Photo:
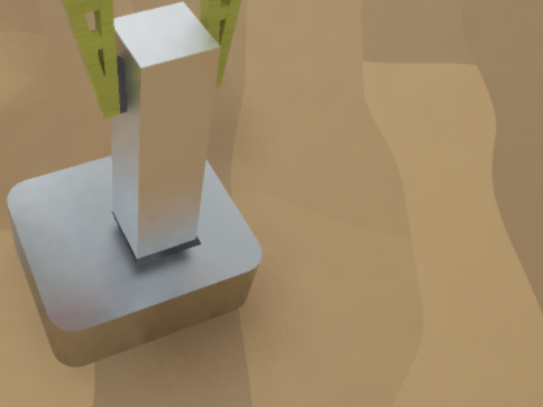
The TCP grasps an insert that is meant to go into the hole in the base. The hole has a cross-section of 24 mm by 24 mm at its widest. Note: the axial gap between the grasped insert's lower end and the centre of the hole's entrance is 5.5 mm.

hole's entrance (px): [155, 227]
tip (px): [153, 225]
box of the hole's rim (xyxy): [111, 192, 201, 265]
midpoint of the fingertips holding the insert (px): [161, 99]
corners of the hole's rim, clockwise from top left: [111, 211], [172, 192], [201, 244], [137, 265]
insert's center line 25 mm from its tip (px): [156, 176]
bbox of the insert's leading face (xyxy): [113, 194, 195, 258]
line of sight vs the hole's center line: 35°
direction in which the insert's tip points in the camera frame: [0.01, 0.67, 0.74]
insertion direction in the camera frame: [-0.02, 0.63, 0.77]
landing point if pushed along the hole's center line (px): [152, 234]
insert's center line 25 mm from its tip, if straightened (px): [158, 179]

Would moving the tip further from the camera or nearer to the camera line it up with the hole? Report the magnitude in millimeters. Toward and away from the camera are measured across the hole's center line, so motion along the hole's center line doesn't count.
2.9 mm further

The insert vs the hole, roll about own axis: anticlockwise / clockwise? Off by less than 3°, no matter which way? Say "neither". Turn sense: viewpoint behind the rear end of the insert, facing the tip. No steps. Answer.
neither

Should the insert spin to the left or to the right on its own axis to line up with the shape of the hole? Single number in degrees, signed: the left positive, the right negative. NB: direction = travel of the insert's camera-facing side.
0

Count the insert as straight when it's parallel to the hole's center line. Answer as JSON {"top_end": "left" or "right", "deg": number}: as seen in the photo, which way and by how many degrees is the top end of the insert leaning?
{"top_end": "left", "deg": 2}

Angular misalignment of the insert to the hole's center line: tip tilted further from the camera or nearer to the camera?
nearer

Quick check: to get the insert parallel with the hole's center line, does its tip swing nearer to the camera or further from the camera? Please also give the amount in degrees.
3° further

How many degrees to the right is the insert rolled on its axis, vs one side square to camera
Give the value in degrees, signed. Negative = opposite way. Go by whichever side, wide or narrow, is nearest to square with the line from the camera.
26

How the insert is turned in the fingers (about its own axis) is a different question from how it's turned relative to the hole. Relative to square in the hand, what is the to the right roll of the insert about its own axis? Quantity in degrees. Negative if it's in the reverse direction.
0
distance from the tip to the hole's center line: 3.0 mm
